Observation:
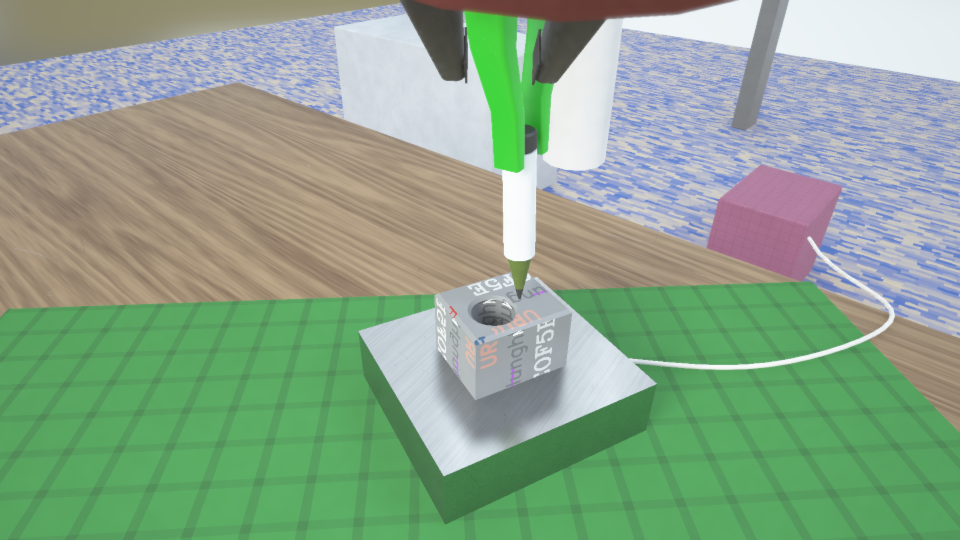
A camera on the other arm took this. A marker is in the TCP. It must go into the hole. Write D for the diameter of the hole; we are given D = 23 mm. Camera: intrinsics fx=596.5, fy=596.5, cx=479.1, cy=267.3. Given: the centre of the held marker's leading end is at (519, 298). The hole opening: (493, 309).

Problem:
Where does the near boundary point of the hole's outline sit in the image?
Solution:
(492, 323)
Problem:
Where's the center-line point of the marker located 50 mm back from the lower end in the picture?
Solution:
(519, 213)
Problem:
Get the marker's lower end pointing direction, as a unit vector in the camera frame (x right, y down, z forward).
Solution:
[0.04, 0.83, 0.55]
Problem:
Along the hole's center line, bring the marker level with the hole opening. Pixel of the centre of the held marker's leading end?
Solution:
(519, 303)
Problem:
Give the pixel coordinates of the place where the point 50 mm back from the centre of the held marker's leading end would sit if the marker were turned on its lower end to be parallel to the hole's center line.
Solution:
(524, 212)
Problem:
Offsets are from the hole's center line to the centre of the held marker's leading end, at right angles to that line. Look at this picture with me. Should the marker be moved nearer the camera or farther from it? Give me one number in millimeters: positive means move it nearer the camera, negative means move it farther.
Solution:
+7.2 mm
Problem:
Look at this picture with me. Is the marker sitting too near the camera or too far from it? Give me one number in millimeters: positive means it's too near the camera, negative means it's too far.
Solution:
-7.2 mm
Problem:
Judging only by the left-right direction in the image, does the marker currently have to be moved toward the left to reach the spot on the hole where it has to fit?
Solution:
Yes
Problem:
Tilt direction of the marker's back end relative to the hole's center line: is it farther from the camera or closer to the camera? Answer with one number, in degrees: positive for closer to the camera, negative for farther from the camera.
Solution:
1
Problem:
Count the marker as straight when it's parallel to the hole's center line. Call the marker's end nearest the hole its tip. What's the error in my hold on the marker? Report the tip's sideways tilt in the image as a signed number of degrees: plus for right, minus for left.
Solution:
3°
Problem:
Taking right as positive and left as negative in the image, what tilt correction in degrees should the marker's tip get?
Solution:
-3°
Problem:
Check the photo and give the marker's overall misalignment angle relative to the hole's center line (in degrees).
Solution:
3°
